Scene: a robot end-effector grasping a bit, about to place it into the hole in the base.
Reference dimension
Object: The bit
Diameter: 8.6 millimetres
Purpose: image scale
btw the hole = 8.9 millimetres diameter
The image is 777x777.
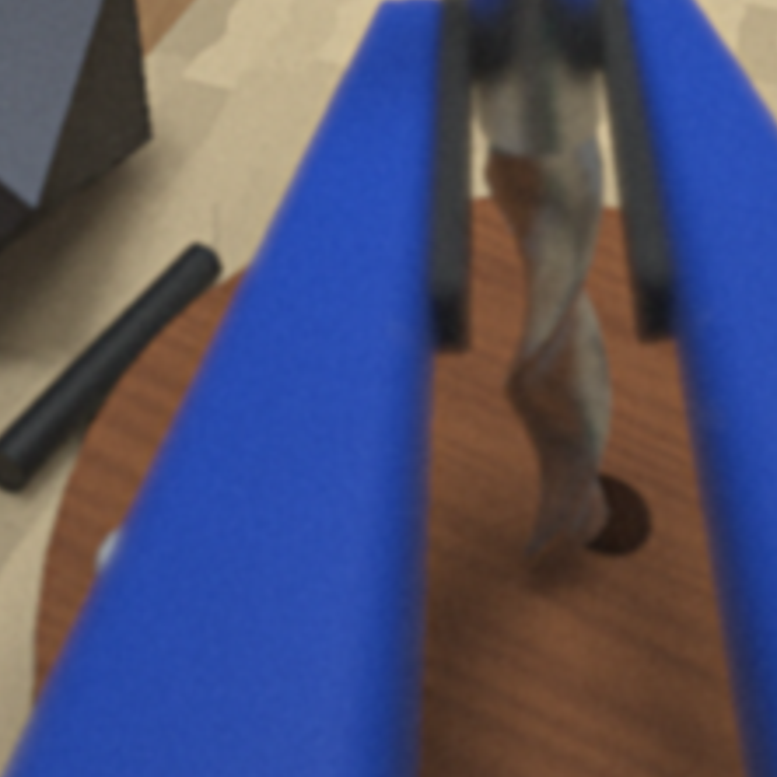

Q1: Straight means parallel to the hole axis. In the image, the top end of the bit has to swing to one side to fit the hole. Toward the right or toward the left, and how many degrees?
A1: Toward the right, 12°
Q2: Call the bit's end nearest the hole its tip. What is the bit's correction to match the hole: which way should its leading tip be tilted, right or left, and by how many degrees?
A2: Left, 12 degrees
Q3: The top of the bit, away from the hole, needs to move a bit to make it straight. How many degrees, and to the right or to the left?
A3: 12° to the right
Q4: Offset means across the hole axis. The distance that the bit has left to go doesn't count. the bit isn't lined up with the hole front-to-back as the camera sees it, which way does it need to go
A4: back, away from the camera
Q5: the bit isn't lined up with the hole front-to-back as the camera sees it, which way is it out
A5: forward, toward the camera
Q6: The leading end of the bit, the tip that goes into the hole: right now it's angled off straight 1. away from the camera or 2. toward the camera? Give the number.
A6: 1
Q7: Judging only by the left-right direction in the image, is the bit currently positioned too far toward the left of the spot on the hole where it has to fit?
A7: Yes
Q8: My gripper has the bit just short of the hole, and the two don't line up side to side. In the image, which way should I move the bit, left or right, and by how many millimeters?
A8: Right, 2.8 mm
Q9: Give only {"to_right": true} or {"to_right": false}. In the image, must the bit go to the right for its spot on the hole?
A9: {"to_right": true}
